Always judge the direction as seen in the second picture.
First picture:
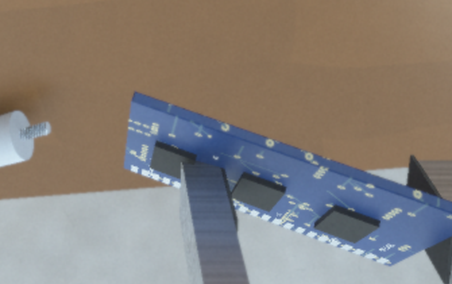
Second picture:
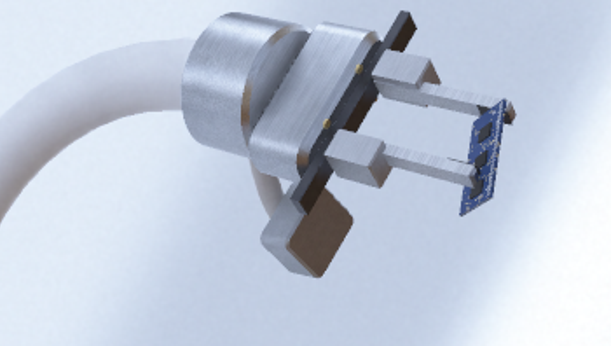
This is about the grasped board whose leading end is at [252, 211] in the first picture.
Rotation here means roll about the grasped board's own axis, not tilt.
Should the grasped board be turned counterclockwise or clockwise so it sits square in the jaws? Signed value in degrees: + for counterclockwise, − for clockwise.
-20
